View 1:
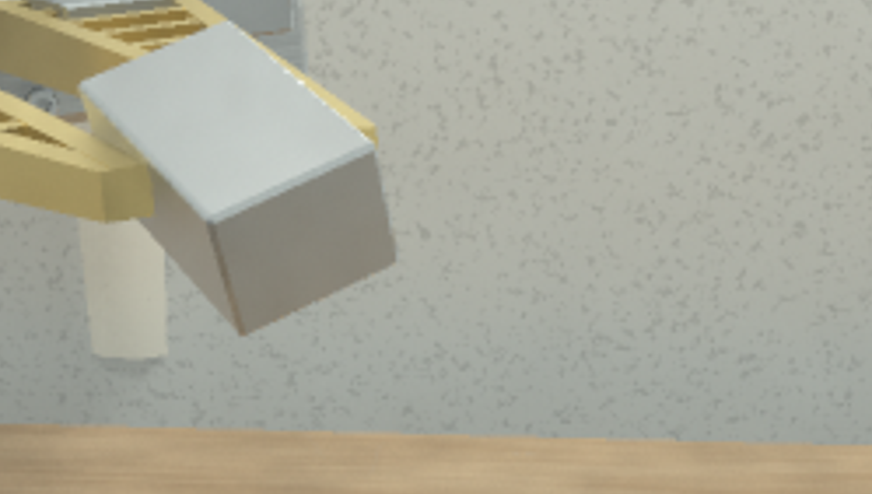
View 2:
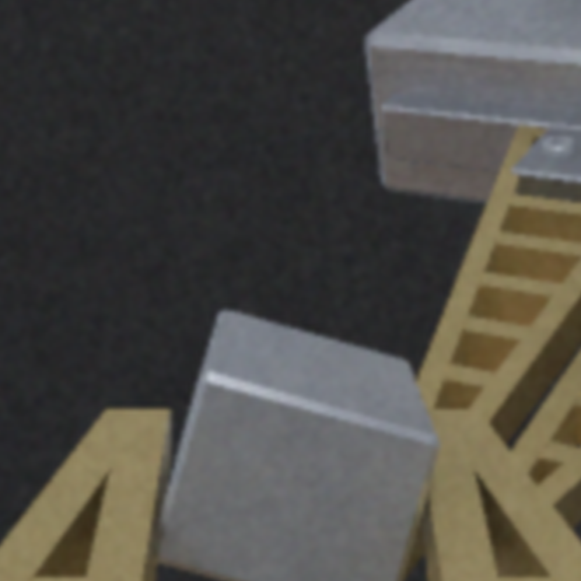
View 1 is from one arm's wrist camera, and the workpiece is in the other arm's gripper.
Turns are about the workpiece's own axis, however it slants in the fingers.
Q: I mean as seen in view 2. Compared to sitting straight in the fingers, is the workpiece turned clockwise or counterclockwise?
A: clockwise
